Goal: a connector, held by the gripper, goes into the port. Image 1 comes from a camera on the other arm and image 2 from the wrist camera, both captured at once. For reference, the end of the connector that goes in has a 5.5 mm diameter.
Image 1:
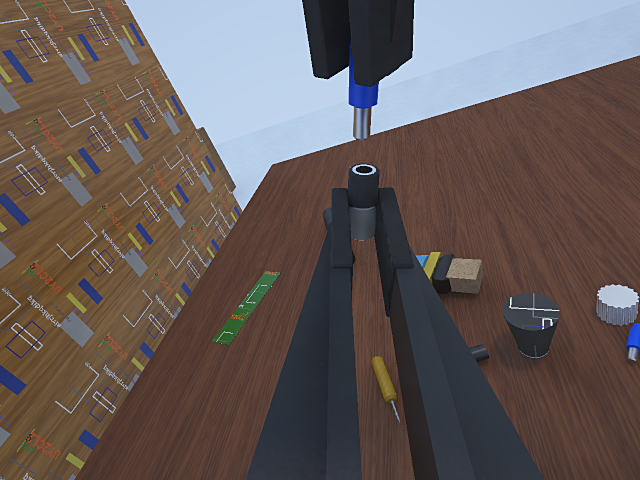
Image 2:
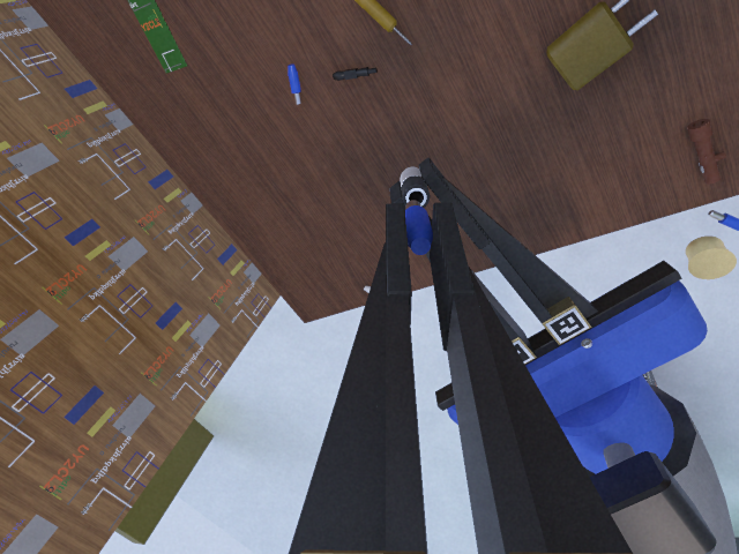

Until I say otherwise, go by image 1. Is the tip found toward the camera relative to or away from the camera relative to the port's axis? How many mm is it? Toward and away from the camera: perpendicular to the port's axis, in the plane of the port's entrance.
away, 1.2 mm
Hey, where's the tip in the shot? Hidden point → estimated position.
(361, 138)
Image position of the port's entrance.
(364, 169)
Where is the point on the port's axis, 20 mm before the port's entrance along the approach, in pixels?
(367, 108)
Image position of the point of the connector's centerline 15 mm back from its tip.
(363, 89)
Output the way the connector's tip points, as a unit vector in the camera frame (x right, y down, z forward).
[0.03, 0.80, 0.59]
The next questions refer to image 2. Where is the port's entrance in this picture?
(416, 197)
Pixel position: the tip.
(413, 206)
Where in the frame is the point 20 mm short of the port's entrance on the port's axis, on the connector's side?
(420, 216)
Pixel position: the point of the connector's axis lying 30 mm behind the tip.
(419, 241)
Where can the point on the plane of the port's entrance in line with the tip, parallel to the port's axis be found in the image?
(411, 197)
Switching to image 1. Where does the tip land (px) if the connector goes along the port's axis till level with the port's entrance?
(360, 168)
